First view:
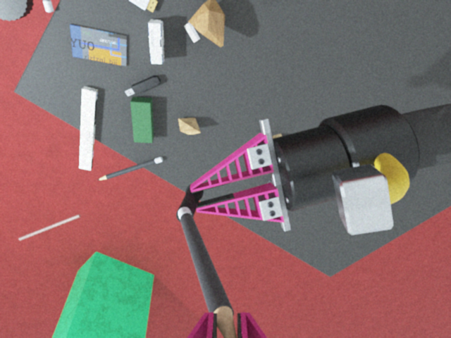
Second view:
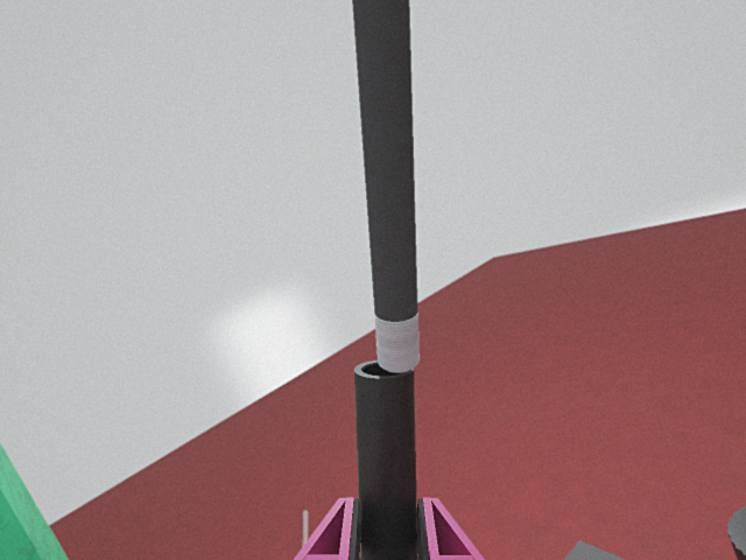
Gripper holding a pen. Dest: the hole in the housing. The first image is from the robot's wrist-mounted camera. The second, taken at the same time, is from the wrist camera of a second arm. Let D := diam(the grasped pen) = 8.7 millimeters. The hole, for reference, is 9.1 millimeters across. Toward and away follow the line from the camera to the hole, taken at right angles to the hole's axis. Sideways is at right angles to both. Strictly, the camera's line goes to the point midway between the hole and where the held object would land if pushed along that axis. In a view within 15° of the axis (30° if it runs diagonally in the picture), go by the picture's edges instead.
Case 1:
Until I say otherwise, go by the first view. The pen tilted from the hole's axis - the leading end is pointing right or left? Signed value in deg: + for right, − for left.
-15.2

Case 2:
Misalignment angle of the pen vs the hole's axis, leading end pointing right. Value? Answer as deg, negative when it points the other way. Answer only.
-15.2

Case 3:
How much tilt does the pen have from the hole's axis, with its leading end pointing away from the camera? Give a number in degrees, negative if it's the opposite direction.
9.8

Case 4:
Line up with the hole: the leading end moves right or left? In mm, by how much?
Right, 1.4 mm

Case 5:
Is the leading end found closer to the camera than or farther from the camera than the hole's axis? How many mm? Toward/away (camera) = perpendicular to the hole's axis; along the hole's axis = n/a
Closer, 2.9 mm
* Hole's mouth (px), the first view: (184, 215)
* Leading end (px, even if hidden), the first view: (184, 212)
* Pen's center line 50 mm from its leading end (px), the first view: (196, 244)
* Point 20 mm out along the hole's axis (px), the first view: (179, 228)
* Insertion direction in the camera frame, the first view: [0.04, -0.27, 0.96]
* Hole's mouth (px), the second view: (384, 368)
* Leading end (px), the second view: (398, 363)
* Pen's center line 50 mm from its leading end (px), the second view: (386, 111)
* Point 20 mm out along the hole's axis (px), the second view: (381, 274)
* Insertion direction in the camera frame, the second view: [0.03, 0.99, 0.12]
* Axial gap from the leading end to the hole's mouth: 1.2 mm
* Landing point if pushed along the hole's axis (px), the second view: (398, 369)
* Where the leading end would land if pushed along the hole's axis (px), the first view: (184, 211)

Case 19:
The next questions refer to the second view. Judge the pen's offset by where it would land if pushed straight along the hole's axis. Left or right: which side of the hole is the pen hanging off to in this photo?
right

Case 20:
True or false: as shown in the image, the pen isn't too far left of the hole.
True

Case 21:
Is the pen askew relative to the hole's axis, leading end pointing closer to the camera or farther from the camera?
Farther

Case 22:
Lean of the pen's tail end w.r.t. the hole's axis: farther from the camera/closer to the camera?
Closer
